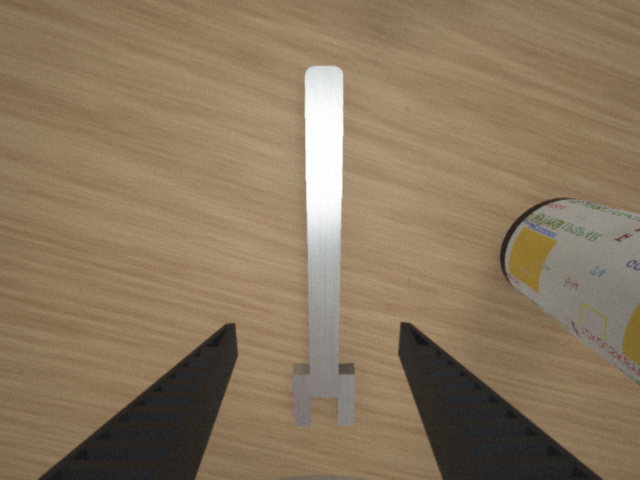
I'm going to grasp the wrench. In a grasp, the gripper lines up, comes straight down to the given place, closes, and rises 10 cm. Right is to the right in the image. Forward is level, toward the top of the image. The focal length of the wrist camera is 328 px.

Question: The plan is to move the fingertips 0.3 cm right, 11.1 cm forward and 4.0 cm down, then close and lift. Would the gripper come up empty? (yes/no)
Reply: yes
